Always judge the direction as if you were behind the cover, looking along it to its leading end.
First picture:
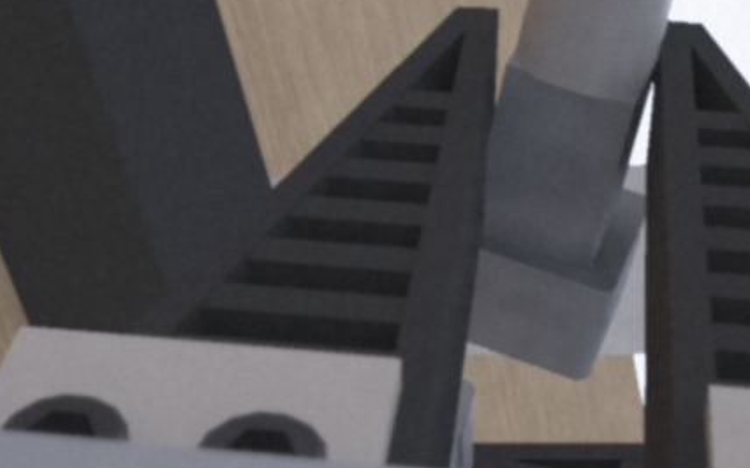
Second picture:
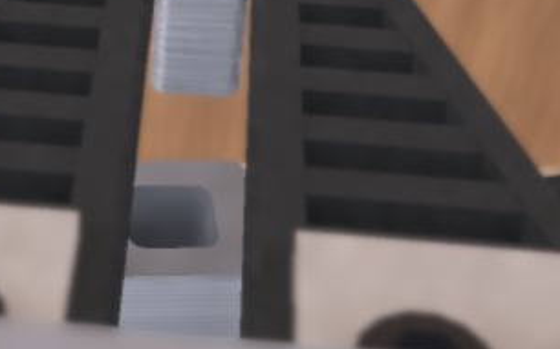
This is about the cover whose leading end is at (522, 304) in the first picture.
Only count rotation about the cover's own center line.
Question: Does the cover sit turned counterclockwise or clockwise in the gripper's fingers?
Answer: Clockwise
